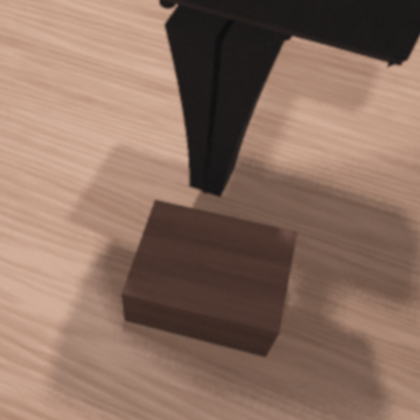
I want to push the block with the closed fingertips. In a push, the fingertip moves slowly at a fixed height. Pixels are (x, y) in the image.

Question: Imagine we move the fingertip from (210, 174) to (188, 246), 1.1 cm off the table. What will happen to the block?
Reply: It slides, and turns counterclockwise by about 15° (seen from above).
